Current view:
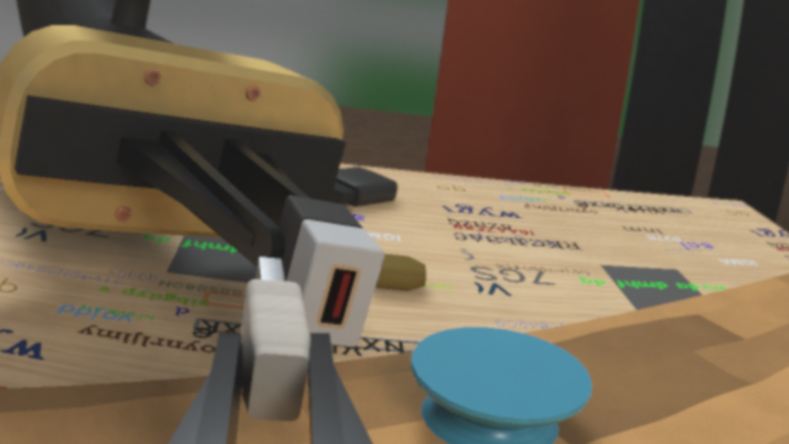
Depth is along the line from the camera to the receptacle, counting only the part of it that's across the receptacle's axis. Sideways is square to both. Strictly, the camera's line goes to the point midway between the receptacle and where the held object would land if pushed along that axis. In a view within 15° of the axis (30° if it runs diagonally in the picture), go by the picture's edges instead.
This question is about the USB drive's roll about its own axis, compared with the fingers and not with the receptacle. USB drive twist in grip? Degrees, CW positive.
+8°
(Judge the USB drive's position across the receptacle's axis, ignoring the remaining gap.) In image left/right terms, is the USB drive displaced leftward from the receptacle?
Yes
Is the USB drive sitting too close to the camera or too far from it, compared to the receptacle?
Too close
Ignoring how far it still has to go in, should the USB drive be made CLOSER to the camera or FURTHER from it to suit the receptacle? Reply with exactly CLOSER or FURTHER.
FURTHER
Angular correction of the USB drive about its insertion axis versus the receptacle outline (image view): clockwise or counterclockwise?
clockwise
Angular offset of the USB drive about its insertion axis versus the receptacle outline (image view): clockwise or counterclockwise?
counterclockwise
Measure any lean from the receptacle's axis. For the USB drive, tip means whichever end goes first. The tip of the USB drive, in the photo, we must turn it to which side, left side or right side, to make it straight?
left
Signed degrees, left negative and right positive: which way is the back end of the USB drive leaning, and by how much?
-8°
